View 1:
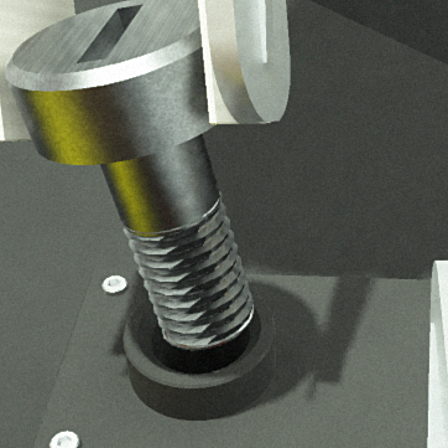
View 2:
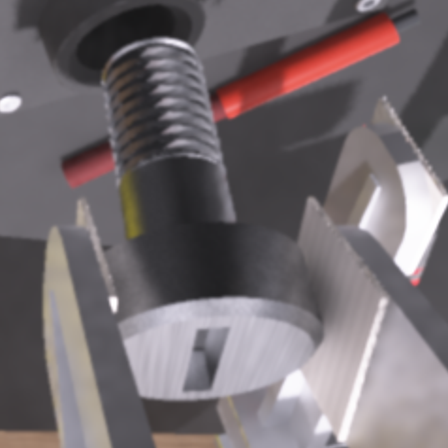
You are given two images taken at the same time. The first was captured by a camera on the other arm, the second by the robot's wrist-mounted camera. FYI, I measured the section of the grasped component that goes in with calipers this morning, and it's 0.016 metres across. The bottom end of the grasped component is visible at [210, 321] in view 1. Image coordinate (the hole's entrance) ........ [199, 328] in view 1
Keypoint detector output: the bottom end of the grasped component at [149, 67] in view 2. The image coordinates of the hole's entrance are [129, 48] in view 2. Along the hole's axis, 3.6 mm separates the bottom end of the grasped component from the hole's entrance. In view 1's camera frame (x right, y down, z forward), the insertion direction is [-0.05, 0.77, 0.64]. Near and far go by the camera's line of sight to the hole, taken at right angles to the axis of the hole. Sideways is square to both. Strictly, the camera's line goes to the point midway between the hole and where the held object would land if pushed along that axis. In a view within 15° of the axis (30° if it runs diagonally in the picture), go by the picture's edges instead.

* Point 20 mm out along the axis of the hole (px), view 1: [190, 239]
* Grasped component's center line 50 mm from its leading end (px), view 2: [203, 353]
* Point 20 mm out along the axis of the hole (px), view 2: [173, 150]
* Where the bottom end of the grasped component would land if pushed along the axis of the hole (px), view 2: [142, 50]
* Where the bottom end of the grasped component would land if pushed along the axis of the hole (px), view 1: [211, 336]
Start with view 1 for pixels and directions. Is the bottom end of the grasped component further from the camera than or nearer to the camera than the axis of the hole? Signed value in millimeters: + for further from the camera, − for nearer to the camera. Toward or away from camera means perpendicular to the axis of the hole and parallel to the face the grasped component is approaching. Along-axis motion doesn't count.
-2.2
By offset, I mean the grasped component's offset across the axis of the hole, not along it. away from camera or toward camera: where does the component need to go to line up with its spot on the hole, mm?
away from camera, 2.2 mm
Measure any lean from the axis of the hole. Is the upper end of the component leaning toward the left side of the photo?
Yes
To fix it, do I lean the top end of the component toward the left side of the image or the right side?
Right side
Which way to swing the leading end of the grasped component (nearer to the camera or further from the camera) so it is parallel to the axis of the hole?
Further
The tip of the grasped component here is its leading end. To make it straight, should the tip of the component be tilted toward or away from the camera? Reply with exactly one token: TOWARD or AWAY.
AWAY
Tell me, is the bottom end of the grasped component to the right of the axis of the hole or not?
Yes
